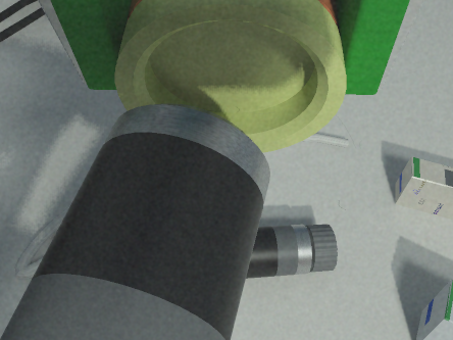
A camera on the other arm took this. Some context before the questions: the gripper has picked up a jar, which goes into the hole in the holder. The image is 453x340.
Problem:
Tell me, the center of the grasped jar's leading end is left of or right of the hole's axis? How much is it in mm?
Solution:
left, 5.3 mm

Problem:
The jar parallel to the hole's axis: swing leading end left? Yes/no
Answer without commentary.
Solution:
yes

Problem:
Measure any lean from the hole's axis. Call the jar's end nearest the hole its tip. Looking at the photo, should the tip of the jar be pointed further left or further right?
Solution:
It should be pointed further left.

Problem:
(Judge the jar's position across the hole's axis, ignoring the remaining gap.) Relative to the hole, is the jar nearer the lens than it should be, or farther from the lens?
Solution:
Farther

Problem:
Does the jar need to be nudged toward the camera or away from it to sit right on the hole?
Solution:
Toward it

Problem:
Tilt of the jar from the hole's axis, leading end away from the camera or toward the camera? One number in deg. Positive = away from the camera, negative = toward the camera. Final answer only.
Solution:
1

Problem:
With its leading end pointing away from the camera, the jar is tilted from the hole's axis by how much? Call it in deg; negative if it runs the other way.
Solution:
1

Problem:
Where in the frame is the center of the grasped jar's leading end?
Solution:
[194, 149]

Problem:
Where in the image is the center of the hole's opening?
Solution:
[231, 92]

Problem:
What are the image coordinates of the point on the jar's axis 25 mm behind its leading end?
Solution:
[133, 309]

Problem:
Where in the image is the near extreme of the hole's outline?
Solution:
[238, 28]

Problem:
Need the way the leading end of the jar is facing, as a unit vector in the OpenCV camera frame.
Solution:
[0.23, -0.73, 0.65]

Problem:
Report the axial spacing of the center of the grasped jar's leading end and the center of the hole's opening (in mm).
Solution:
11.3 mm

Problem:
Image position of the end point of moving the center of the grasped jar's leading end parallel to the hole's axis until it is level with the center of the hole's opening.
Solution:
[199, 93]
